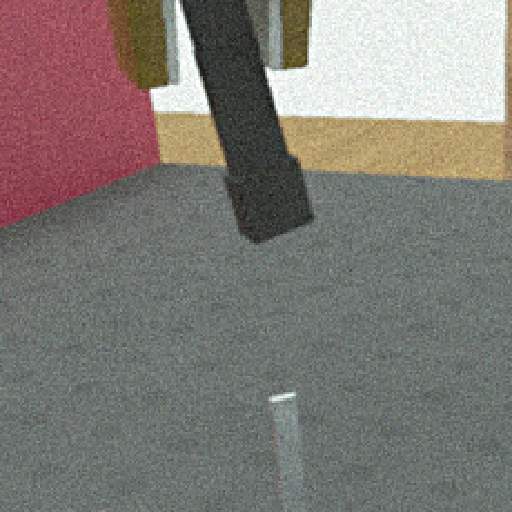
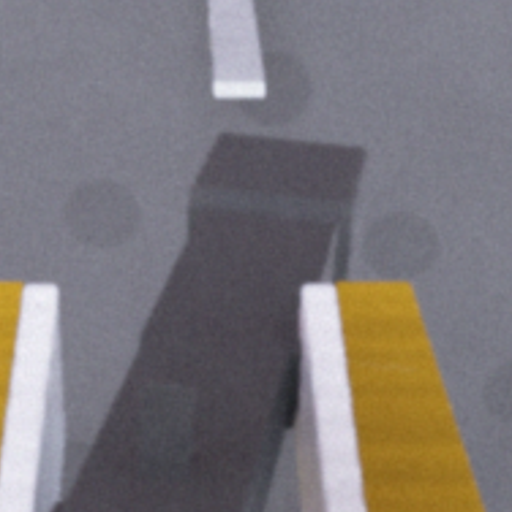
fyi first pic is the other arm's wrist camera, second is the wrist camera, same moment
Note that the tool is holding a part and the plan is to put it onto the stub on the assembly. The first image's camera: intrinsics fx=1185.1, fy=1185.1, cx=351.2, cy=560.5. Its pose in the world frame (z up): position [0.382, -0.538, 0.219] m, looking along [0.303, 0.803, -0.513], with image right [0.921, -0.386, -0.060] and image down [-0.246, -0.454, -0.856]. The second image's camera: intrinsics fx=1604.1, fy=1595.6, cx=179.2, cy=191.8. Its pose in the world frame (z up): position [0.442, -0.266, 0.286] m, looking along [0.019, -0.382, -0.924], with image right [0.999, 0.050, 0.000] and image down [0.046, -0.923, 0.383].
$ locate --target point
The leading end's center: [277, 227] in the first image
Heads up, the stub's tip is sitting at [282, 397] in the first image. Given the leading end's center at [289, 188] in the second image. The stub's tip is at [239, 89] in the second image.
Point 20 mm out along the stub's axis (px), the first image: [273, 303]
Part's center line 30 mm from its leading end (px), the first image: [231, 69]
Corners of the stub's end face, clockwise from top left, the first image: [269, 398], [293, 392], [296, 395], [272, 401]
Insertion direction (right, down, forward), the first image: [0.06, 0.86, 0.51]
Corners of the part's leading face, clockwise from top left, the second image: [217, 130], [369, 146], [360, 245], [213, 227]
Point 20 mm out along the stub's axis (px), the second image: [246, 156]
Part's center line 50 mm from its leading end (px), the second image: [169, 510]
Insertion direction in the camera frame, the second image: [0.00, -0.38, 0.92]
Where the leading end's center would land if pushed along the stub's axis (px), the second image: [269, 68]
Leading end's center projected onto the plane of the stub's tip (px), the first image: [292, 389]

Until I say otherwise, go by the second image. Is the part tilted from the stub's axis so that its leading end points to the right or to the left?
Right

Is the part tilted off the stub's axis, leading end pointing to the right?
Yes

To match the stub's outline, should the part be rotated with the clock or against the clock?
against

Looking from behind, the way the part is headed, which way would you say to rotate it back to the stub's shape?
Counterclockwise.

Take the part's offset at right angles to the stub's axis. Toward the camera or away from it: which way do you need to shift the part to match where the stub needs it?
Away

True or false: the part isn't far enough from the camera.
True

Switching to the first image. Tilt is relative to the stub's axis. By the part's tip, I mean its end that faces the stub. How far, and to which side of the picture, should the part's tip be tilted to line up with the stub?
11° to the left

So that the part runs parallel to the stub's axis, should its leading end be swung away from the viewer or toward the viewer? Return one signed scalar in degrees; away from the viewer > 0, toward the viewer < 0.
-5

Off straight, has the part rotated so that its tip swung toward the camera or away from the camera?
Away from the camera
